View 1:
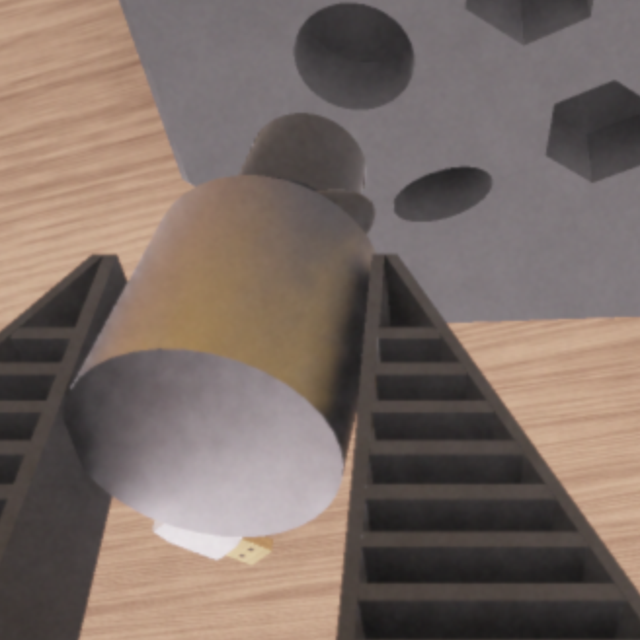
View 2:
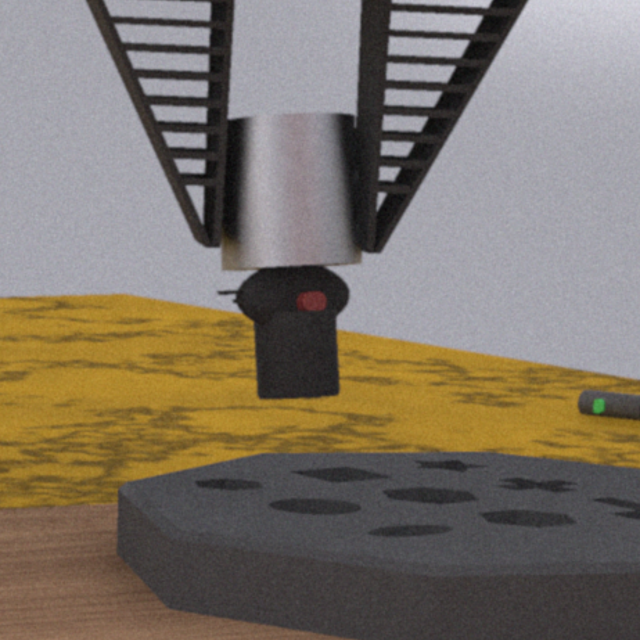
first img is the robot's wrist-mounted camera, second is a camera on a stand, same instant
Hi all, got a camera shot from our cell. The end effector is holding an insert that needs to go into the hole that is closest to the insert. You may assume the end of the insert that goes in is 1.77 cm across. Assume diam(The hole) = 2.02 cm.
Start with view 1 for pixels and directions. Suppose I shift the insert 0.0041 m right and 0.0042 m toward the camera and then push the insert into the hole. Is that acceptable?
Not yet. Swing the insert's rear end 5 degrees right and 5 degrees away from the camera, pivoting on its leading end. Then make that move, and slide it straight in.
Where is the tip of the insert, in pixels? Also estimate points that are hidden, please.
(310, 162)
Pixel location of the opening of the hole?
(354, 58)
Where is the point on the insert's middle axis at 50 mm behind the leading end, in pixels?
(226, 392)
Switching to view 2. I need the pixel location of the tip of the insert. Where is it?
(298, 397)
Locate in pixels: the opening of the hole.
(315, 506)
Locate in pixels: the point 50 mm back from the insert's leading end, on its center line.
(286, 162)
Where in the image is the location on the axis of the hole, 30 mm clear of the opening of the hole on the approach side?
(319, 368)
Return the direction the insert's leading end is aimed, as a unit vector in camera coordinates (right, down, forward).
[0.05, 1.00, 0.01]
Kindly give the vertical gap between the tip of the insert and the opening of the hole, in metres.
0.0241 m
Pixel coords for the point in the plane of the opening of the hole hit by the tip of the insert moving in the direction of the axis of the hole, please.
(295, 508)
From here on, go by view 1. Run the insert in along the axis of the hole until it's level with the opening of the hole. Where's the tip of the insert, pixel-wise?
(326, 75)
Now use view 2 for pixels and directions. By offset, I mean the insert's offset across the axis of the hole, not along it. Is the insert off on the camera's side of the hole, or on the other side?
the camera's side
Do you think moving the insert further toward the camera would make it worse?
Yes
